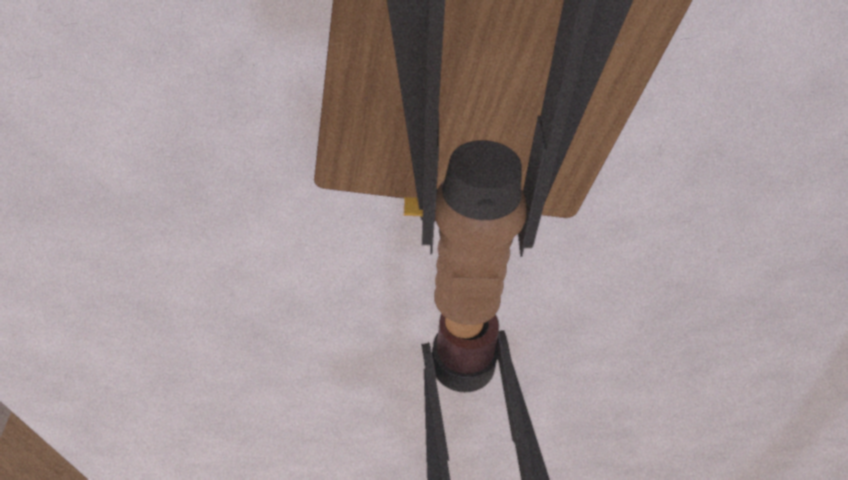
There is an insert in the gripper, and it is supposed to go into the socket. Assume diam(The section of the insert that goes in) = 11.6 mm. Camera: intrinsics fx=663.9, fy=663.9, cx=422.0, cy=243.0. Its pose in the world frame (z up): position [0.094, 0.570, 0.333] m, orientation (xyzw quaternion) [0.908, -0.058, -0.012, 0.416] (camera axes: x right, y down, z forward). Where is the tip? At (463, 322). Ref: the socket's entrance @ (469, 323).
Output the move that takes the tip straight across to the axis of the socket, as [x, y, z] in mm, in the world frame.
[1.6, -0.2, 0.0]
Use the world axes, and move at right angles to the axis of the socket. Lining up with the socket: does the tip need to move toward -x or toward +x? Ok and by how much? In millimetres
+x, 2 mm
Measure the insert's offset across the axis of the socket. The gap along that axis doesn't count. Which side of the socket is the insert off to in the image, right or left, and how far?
Left, 2 mm
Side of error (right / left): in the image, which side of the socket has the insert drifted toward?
Left
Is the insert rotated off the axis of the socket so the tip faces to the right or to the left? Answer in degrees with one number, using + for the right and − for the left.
0
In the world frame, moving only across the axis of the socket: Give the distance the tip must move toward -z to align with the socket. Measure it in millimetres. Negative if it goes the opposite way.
0
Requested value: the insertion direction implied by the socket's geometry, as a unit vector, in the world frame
[-0.15, -0.99, 0.01]
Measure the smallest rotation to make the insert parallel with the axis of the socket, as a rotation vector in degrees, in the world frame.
[0, 0, 0]
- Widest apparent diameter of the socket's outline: 39 px
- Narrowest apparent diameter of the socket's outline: 31 px
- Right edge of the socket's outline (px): (488, 326)
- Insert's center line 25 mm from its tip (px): (470, 272)
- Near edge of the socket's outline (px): (466, 339)
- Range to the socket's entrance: 20.8 cm
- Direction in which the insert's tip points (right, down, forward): [-0.03, 0.66, 0.75]
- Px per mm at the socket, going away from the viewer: 2.7
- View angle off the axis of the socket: 35°
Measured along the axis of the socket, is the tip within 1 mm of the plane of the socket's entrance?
Yes
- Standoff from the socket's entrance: 0 mm
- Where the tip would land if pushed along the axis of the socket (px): (463, 323)
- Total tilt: 0°
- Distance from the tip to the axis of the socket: 2 mm
